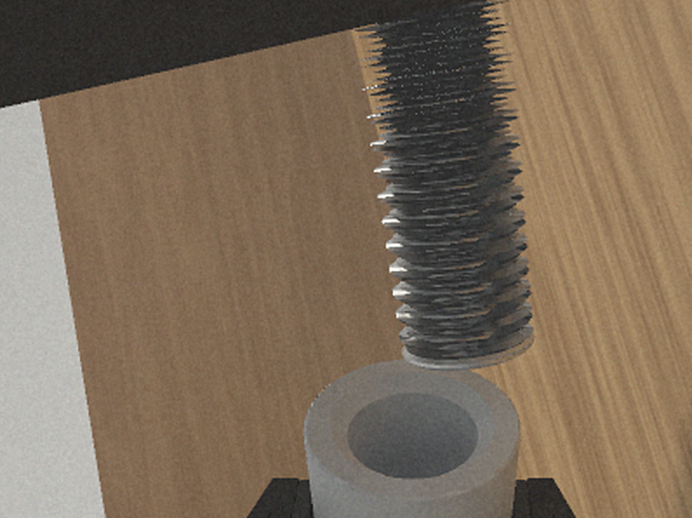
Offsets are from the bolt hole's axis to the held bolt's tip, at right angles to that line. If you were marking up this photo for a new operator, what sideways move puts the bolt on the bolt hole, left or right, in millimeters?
Left, 6.6 mm
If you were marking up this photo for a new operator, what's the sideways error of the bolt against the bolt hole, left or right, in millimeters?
Right, 6.6 mm
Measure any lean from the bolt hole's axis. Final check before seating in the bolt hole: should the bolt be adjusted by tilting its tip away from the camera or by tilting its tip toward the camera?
It should be adjusted by tilting its tip 18° away from the camera.
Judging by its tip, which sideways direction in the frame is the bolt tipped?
Right
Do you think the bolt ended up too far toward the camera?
Yes
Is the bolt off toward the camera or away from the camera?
toward the camera
